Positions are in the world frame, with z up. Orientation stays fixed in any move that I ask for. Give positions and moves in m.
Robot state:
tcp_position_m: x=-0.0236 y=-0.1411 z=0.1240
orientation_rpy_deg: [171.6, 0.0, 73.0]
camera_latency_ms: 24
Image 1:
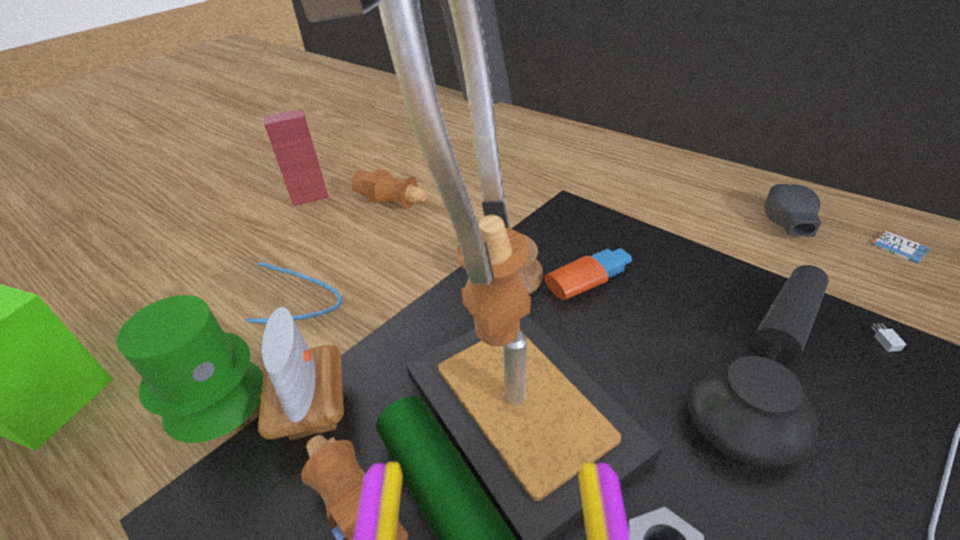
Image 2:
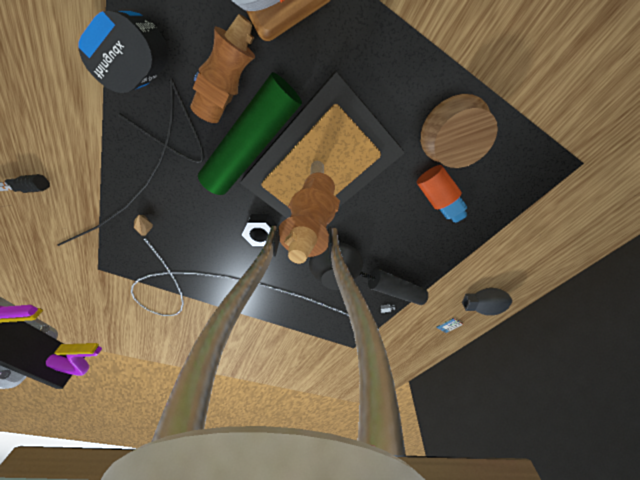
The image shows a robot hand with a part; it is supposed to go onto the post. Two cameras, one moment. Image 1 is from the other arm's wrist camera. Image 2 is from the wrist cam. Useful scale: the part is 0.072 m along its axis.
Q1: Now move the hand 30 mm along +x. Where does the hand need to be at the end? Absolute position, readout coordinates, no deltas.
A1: x=0.0064 y=-0.1411 z=0.1240
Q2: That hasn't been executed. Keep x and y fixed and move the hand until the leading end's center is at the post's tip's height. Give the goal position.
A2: x=-0.0236 y=-0.1411 z=0.1221
